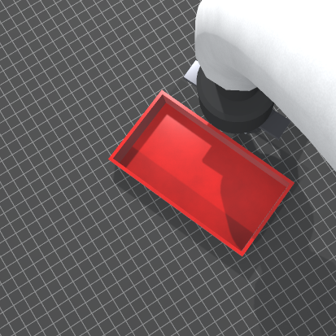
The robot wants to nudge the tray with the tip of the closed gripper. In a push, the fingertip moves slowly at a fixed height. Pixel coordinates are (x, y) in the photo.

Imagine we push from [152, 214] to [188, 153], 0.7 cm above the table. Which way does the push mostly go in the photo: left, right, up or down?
up

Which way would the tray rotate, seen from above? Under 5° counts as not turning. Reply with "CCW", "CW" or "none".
CW
